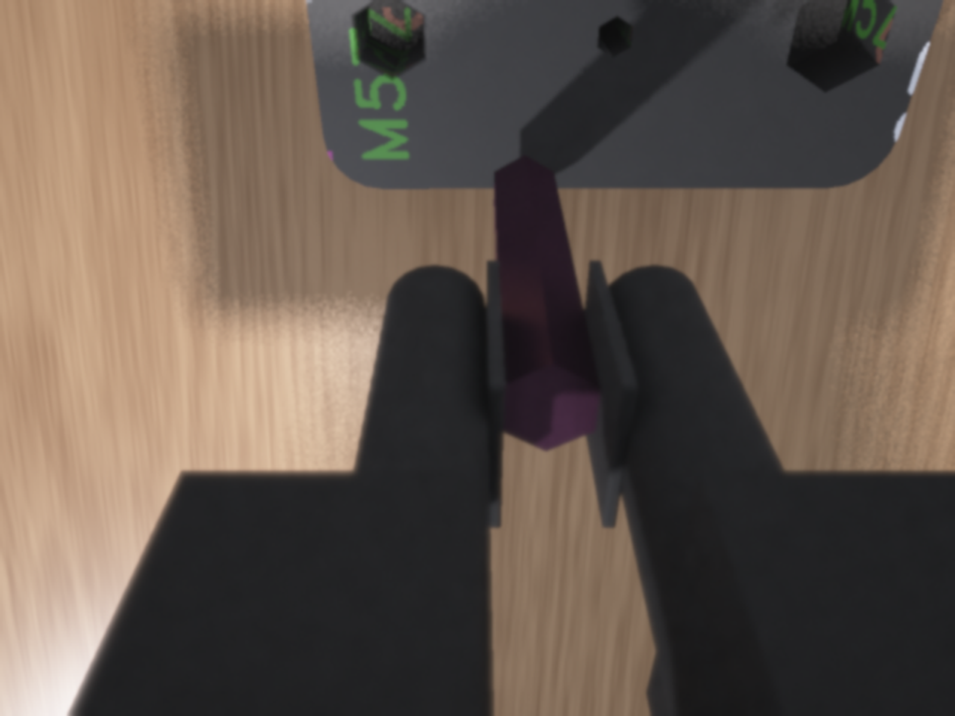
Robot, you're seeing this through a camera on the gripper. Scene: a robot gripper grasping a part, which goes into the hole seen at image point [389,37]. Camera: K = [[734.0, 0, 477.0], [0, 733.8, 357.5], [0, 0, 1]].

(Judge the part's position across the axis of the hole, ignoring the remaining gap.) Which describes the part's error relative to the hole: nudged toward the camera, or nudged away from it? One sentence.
It's nudged away from the camera.
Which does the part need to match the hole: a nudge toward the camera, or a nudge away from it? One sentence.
It needs a nudge toward the camera.
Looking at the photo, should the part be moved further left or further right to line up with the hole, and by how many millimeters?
Further left, 28.4 mm
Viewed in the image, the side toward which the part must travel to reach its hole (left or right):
Left
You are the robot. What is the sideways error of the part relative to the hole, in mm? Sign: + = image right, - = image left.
+28.4 mm
